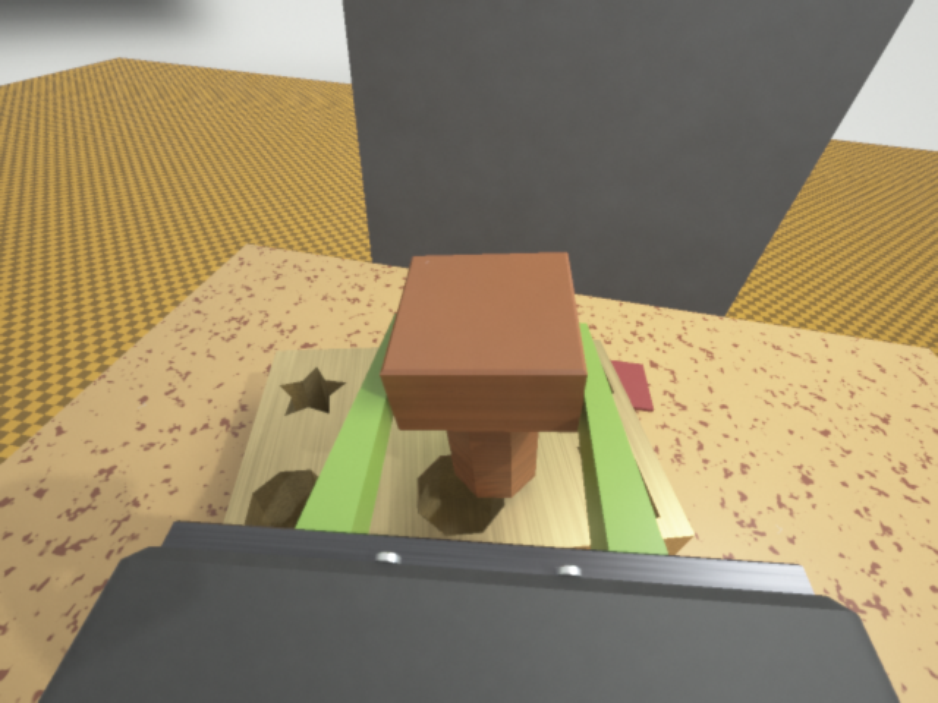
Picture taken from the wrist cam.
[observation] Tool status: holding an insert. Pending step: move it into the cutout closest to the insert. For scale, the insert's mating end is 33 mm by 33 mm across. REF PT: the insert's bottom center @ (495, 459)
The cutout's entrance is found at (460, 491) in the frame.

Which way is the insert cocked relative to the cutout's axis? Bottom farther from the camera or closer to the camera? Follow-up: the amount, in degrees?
farther, 3 deg

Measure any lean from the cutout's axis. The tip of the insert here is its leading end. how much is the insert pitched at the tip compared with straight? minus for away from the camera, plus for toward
-3°

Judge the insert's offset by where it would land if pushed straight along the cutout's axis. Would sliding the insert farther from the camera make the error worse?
Yes

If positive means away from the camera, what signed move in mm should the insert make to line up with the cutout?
-15 mm

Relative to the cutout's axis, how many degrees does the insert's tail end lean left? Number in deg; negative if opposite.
7

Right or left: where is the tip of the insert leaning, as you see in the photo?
right

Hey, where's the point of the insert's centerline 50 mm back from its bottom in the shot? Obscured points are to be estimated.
(490, 385)

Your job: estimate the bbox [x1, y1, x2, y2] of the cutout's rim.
[418, 454, 502, 534]

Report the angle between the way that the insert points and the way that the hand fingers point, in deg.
91 deg

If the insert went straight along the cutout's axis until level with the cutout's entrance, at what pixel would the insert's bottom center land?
(494, 464)
